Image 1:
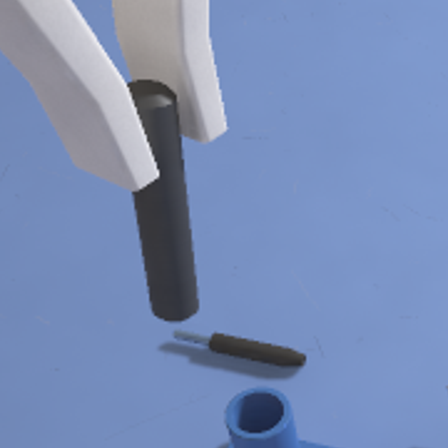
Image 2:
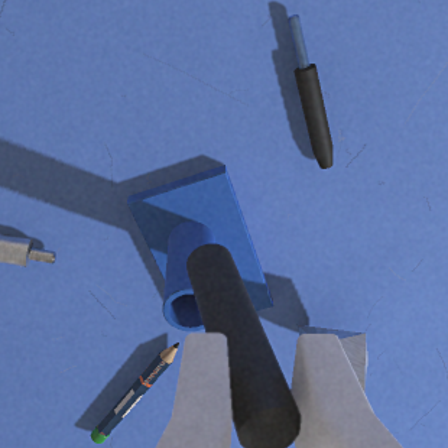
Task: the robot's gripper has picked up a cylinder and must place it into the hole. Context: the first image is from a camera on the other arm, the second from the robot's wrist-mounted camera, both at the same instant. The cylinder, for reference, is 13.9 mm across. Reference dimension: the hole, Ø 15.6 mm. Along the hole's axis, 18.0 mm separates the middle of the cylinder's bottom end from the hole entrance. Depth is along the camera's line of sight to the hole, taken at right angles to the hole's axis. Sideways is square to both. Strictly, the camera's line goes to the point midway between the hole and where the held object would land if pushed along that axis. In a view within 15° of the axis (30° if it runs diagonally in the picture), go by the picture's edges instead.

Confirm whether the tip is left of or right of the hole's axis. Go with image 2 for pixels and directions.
Right
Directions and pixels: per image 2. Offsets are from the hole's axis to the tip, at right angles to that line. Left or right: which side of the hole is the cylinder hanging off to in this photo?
right
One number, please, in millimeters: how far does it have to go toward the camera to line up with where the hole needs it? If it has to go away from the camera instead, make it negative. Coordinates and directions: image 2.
-34 mm
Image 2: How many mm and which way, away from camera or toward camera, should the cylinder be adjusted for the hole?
34 mm away from the camera.
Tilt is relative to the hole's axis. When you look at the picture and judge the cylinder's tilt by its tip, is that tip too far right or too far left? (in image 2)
The tip is too far left.
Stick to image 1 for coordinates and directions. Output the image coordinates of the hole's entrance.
[258, 412]
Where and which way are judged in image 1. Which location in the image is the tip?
[176, 312]
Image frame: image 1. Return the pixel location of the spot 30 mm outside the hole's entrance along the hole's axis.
[239, 344]
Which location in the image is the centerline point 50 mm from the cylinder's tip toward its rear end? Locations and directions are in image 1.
[154, 153]
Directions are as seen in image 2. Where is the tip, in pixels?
[208, 259]
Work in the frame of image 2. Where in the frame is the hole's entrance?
[190, 311]
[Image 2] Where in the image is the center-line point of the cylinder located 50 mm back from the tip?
[252, 380]
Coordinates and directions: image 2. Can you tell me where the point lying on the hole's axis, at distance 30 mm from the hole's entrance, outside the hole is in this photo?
[189, 370]
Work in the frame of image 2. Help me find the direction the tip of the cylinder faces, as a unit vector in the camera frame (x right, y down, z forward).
[-0.22, -0.58, 0.79]
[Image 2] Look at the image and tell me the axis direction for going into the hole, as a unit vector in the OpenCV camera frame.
[-0.03, -0.59, 0.81]
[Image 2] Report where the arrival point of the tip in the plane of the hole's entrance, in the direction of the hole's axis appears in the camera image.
[207, 229]
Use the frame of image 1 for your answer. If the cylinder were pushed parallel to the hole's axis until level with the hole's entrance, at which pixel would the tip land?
[190, 352]
